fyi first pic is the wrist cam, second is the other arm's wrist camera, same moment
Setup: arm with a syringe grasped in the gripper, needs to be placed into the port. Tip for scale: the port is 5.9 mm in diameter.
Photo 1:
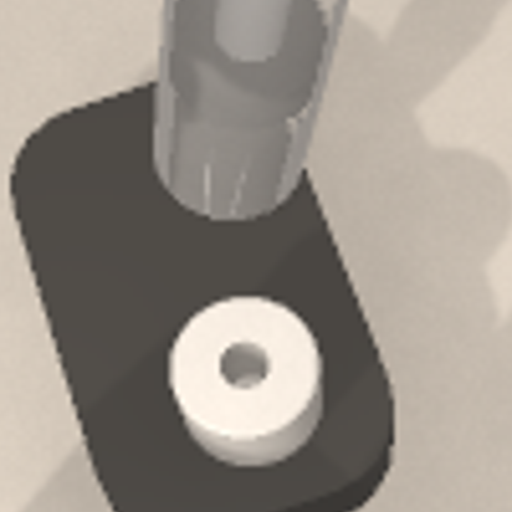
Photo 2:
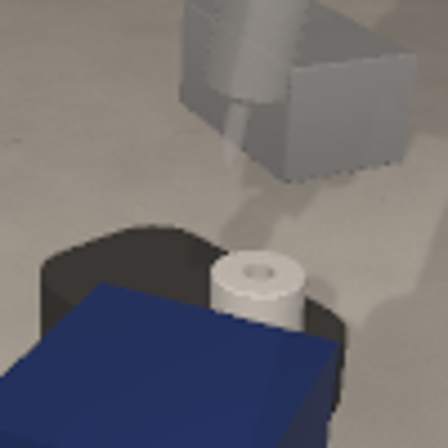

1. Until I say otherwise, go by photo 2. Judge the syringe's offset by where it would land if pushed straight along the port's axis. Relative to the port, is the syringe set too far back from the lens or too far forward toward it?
Too far back from the lens, 11.0 mm.

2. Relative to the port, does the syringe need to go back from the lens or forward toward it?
Forward toward the lens, 11.0 mm.

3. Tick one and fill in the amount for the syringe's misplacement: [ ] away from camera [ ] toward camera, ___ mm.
Away from camera, 11.0 mm

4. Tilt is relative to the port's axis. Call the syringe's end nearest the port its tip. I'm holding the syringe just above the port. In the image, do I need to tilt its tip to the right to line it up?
Yes

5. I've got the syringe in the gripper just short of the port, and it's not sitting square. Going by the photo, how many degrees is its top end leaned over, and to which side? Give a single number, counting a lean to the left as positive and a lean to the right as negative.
-9°

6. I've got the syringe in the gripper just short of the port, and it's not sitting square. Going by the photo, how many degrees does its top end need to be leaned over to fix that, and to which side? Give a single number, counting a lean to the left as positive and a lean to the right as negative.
9°

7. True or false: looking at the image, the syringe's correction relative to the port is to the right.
True

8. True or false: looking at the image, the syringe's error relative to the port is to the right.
False

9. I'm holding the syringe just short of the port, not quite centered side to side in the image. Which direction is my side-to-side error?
Leftward.
